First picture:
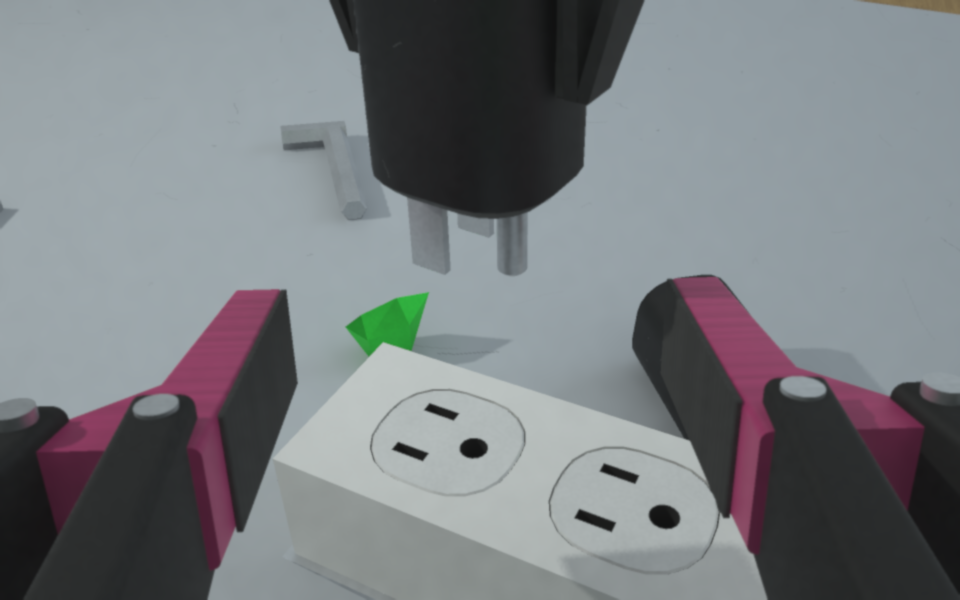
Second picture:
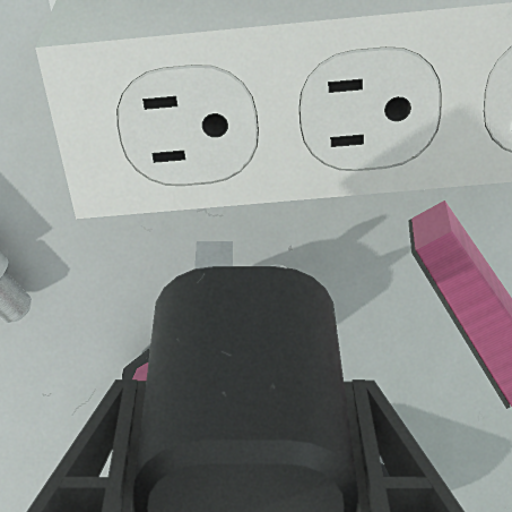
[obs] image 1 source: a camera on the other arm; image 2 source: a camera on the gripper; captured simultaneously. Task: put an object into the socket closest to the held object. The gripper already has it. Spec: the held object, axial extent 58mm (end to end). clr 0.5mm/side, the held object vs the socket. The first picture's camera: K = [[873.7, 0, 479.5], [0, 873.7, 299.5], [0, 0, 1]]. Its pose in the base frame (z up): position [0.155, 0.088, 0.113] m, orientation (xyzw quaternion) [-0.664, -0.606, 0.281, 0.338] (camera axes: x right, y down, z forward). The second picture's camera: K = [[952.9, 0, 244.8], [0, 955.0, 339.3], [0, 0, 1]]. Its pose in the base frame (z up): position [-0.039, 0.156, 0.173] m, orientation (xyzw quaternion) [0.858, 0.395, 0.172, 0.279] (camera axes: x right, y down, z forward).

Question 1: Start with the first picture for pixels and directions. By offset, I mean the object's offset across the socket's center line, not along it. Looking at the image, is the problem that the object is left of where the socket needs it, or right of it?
It's right of it.
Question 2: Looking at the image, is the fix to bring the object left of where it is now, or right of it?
The fix is to bring it left.
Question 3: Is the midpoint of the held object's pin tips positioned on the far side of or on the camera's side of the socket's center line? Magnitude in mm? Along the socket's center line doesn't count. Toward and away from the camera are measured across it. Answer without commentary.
camera's side, 10 mm
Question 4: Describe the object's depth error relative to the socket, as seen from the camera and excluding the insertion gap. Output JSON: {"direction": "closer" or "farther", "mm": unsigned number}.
{"direction": "closer", "mm": 10}
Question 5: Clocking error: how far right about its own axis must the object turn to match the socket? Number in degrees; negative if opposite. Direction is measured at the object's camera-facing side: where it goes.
6
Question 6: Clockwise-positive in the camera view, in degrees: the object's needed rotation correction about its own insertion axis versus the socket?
-6°
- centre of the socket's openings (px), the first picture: (448, 438)
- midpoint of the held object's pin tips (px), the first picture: (480, 259)
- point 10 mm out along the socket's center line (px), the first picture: (445, 402)
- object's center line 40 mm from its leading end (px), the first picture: (473, 7)
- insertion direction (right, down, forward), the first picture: [0.03, 0.81, 0.59]
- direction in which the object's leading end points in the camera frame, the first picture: [0.03, 0.81, 0.59]
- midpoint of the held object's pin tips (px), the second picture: (244, 273)
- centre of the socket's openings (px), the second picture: (188, 128)
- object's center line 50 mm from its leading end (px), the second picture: (245, 481)
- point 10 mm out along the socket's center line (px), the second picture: (186, 149)
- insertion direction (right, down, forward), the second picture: [0.00, -0.62, 0.78]
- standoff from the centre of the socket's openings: 50 mm
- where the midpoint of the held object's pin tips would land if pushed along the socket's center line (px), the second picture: (243, 144)
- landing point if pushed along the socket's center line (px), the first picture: (487, 474)
